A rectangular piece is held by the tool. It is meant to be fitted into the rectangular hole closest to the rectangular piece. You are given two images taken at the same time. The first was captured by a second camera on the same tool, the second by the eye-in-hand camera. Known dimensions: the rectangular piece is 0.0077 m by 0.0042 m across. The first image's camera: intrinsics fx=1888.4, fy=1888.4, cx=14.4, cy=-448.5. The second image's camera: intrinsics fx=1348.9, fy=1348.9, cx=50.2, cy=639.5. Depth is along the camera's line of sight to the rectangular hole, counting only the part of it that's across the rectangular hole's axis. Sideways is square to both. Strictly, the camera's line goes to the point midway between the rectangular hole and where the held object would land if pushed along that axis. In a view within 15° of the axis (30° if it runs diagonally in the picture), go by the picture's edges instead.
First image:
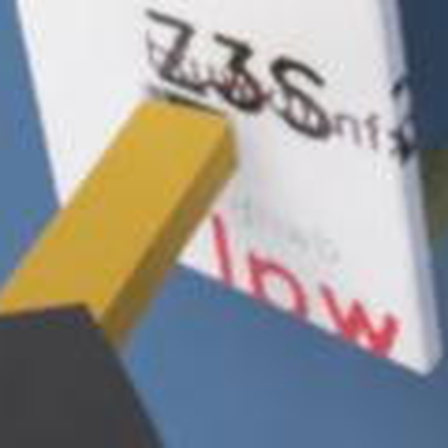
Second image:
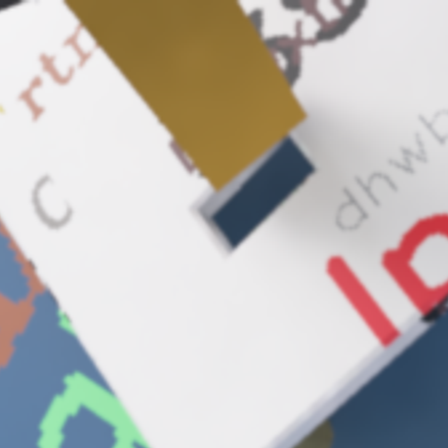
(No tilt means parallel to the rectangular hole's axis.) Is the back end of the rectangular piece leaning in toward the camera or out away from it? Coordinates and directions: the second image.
toward
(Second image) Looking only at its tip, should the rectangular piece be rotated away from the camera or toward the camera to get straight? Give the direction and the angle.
Toward the camera, 3°
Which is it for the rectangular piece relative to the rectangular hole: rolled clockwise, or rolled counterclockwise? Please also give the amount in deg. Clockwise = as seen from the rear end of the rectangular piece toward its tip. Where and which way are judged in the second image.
0 degrees
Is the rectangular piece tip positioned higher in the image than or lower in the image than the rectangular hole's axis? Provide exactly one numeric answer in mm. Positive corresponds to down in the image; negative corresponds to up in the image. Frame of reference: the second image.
-2.6
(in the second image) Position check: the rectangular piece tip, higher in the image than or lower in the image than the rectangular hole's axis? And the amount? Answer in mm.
higher, 2.6 mm
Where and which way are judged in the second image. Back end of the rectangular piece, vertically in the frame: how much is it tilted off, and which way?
11°, up
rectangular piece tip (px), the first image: (192, 127)
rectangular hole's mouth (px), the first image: (188, 123)
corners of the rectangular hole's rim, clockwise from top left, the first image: (142, 83), (226, 115), (235, 165), (151, 131)
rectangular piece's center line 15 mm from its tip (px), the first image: (101, 261)
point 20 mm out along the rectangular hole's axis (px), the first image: (22, 286)
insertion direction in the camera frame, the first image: [0.65, -0.38, 0.65]
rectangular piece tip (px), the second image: (247, 136)
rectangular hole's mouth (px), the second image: (252, 188)
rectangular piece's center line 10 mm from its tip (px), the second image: (195, 62)
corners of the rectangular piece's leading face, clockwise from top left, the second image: (188, 154), (277, 77), (310, 119), (218, 195)
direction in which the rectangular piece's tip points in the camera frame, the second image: [0.45, 0.14, 0.88]
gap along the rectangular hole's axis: 1.9 mm
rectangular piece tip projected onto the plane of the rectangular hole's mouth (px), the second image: (260, 145)
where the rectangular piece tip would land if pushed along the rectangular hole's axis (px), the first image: (207, 112)
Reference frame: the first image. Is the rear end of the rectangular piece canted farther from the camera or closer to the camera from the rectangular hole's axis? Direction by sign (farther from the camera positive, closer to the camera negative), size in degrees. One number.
-7
